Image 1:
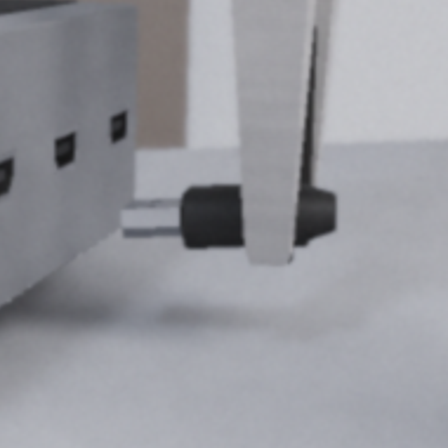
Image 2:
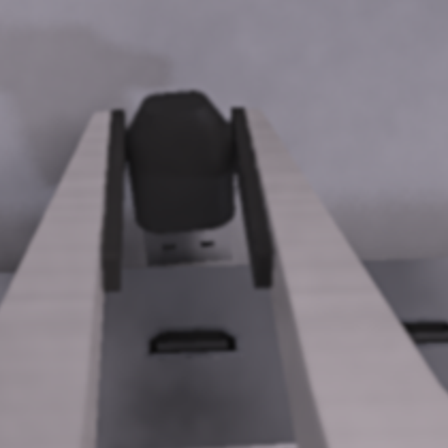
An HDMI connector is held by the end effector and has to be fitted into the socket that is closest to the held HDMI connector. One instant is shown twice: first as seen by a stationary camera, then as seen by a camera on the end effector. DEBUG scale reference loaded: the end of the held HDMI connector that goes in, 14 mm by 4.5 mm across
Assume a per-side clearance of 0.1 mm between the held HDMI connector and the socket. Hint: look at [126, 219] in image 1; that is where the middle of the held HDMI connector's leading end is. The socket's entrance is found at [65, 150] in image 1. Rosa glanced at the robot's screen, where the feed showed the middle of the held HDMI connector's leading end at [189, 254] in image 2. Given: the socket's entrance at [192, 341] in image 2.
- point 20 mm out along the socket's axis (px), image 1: [197, 156]
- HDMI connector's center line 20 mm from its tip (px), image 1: [259, 214]
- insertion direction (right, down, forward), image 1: [-0.99, -0.06, 0.13]
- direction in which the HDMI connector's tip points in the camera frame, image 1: [-1.00, 0.03, 0.07]
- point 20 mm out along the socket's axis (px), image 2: [192, 245]
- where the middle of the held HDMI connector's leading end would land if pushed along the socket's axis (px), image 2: [189, 296]
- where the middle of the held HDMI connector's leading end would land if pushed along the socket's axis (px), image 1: [64, 216]
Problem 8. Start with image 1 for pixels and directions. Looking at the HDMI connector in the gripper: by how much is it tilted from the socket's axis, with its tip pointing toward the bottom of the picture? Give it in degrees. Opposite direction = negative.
5
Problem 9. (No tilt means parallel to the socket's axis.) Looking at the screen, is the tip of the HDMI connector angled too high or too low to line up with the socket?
Too low
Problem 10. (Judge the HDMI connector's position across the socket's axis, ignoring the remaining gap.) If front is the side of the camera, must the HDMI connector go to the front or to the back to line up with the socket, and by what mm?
To the front, 1 mm.
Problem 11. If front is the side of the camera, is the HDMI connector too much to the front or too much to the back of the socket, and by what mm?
Too much to the back, 1 mm.
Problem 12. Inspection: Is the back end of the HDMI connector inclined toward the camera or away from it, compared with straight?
The back end is inclined 4° away from the camera.
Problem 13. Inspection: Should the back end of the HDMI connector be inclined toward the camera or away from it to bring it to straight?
The back end should be inclined 4° toward the camera.
